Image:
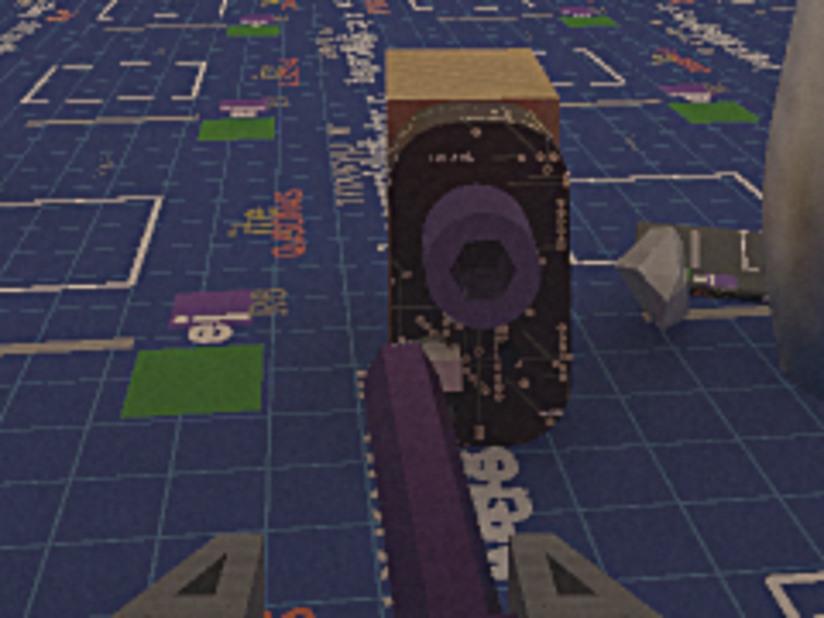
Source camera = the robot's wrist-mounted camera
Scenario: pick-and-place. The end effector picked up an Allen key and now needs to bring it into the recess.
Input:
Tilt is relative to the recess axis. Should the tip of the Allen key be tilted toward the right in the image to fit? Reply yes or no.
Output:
yes

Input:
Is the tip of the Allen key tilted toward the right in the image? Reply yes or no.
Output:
no

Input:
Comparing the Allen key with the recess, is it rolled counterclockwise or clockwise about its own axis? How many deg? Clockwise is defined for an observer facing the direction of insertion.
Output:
1° clockwise

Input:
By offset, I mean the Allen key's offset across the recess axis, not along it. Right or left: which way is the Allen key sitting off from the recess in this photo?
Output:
left

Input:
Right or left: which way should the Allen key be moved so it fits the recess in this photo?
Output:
right
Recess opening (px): (483, 270)
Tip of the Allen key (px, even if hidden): (400, 375)
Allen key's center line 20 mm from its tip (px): (421, 477)
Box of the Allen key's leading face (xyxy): [369, 346, 431, 405]
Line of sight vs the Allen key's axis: 28°
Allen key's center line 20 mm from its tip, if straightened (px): (403, 477)
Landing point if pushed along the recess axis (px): (398, 275)
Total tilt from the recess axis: 5°
